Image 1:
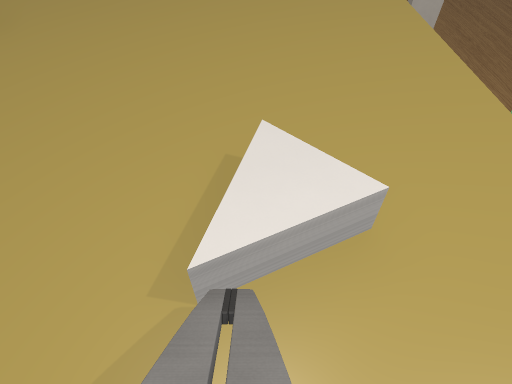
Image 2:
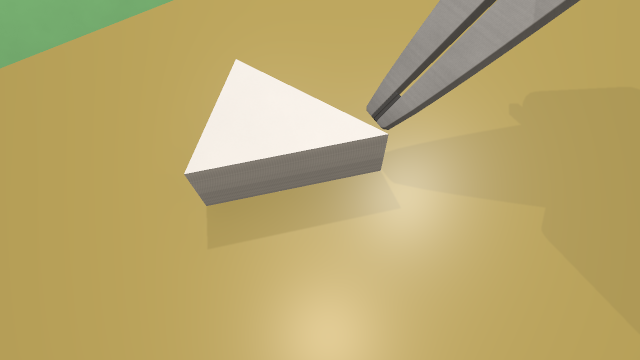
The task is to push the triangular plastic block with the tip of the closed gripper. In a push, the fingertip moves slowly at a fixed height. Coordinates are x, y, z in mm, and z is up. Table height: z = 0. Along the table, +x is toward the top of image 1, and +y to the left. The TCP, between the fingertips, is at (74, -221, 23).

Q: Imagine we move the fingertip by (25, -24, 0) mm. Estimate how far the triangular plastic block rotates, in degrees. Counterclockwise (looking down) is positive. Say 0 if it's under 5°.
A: 0
